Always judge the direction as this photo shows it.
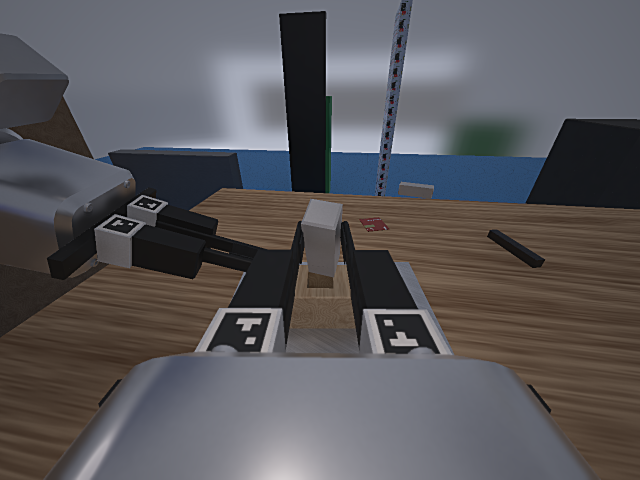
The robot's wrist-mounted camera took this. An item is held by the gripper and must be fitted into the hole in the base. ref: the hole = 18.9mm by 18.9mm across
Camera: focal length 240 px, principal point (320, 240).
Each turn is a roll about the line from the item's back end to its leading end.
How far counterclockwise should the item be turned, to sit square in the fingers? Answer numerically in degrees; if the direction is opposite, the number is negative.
+14
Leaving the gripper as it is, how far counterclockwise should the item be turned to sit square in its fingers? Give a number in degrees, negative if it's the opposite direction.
+14
